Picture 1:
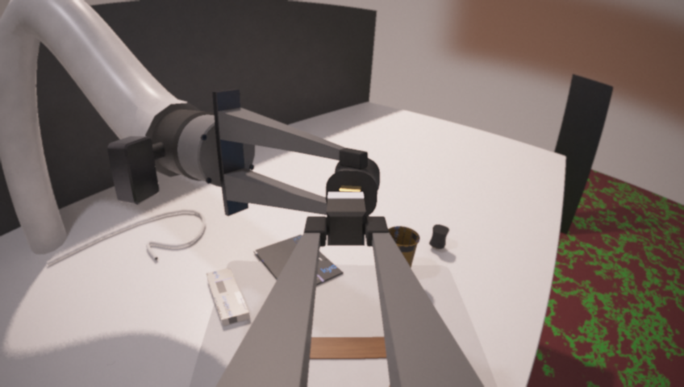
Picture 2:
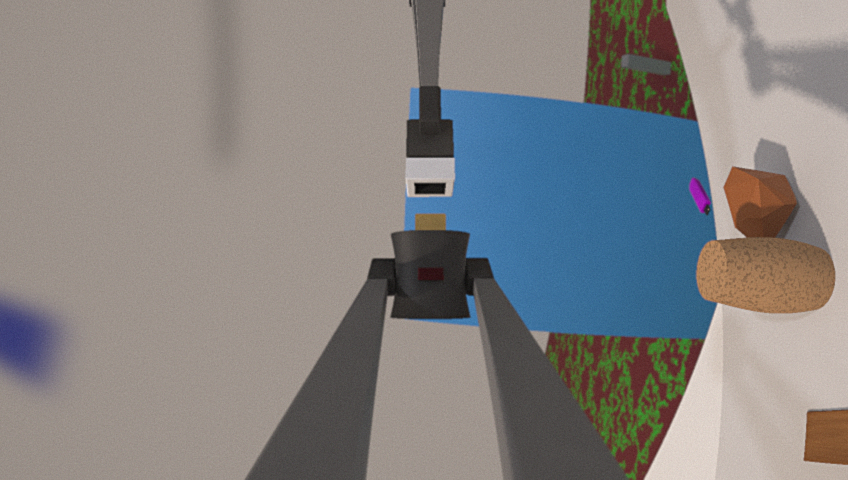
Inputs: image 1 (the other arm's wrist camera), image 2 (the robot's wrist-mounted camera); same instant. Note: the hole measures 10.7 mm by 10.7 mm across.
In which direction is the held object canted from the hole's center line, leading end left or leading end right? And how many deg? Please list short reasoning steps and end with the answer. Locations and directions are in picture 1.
Leading end at [349, 200]
30 mm back along its center line: [356, 180]
If it were straight, that would be at [348, 180]
The difference has a component of 7.8 px right
At about 1.73 px/mm, that's 7.8 / 1.73 = 4.5 mm
Its tail end leans asin(4.5 / 30) = 9° that way, so its leading end points left
Answer: Left, 9°

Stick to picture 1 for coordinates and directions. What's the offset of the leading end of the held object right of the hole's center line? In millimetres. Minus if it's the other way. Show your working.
Leading end at [349, 200], hole at [345, 207]
Gap along the axis ≈ 9.4 mm
Pushed straight in, it lands at [349, 207]
Its miss has a component of 4.4 px right
Scale that way ≈ 2.1 px/mm
Offset = 4.4 / 2.1 = 2.1 mm
Answer: +2.1
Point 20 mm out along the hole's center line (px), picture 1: [345, 192]
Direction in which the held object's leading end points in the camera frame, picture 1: [-0.15, 0.36, -0.92]
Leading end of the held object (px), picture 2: [430, 216]
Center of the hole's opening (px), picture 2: [430, 188]
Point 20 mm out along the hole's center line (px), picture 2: [430, 244]
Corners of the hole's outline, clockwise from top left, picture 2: [414, 182], [446, 182], [445, 194], [414, 194]
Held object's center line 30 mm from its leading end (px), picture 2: [430, 304]
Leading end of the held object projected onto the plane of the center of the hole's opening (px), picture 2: [430, 190]

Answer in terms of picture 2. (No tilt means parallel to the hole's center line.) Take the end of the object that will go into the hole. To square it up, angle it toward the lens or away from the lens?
Away from the lens

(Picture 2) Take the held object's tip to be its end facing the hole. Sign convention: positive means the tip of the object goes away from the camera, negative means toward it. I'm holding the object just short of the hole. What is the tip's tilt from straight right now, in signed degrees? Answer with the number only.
-9

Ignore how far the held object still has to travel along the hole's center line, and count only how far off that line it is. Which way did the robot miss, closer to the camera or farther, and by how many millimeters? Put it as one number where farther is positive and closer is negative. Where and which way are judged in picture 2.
+2.1 mm

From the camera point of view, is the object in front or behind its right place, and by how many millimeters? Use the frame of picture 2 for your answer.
Behind, 2.1 mm
